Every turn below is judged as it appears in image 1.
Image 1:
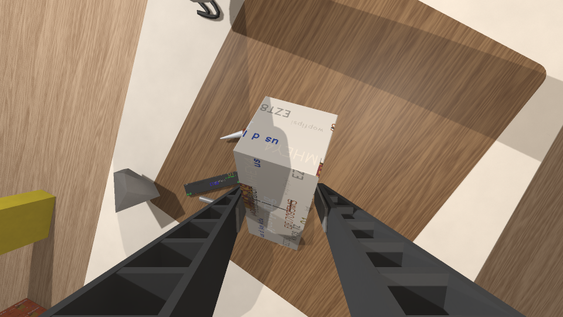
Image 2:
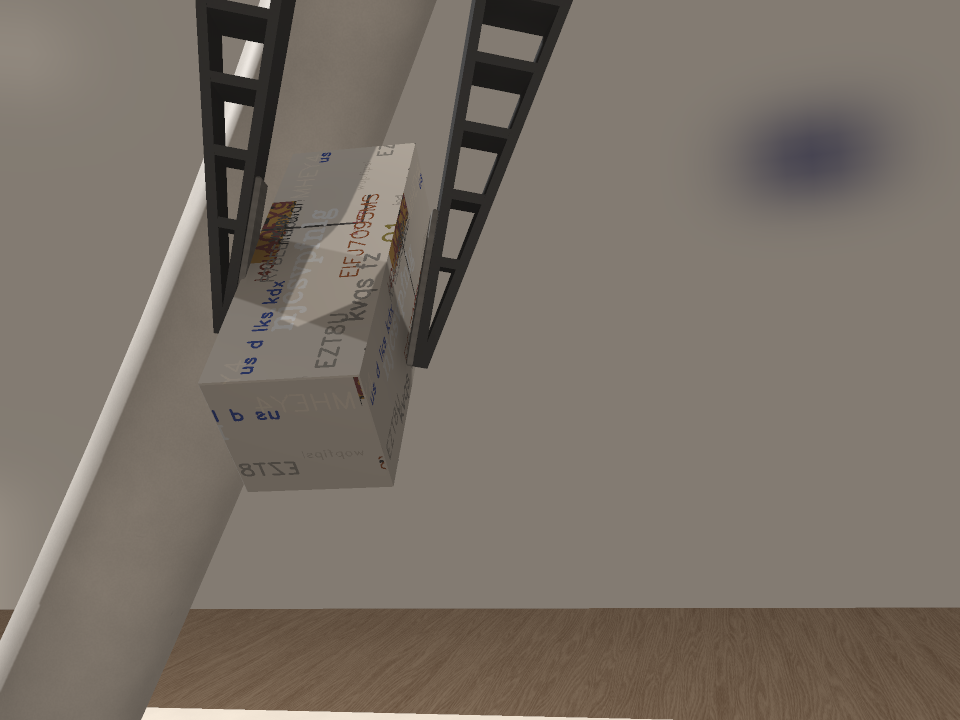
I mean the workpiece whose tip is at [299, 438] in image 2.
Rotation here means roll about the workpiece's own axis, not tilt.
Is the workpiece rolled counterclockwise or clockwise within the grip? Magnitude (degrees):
Clockwise, 19 deg
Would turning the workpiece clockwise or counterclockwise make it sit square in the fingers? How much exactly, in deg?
Counterclockwise, 19 deg
